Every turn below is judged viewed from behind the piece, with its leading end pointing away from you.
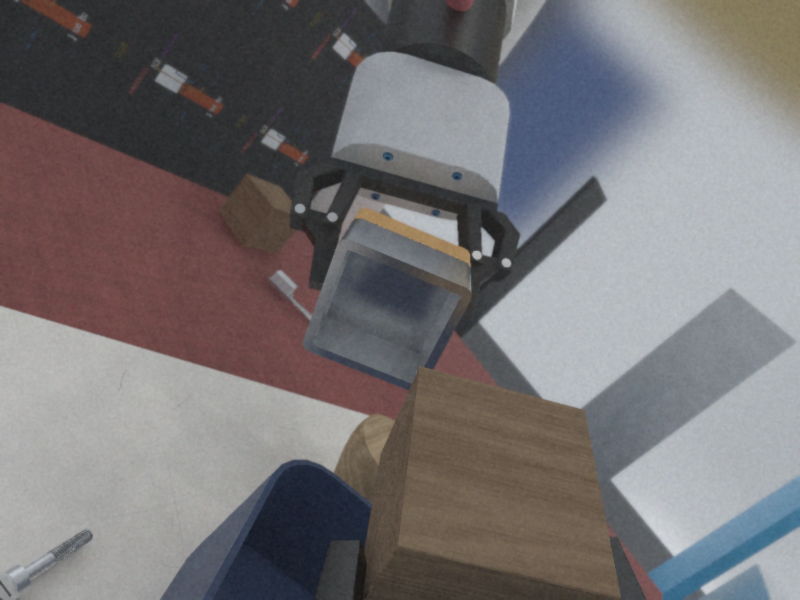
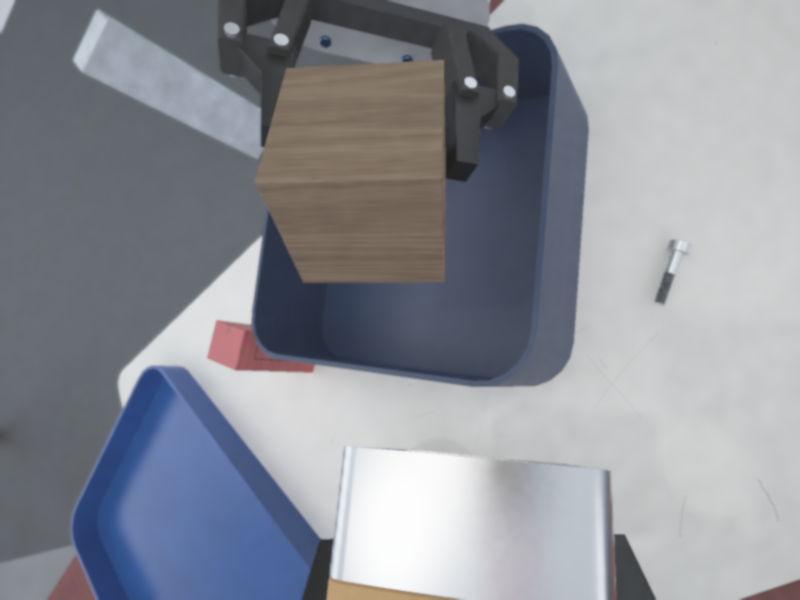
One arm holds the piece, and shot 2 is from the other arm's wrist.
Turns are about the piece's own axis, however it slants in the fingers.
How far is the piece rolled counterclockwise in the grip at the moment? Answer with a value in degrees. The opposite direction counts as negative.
-20.6
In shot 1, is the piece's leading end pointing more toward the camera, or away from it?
away
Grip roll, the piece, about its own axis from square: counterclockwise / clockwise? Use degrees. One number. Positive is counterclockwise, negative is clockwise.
-20.6
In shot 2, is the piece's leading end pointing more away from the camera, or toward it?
toward
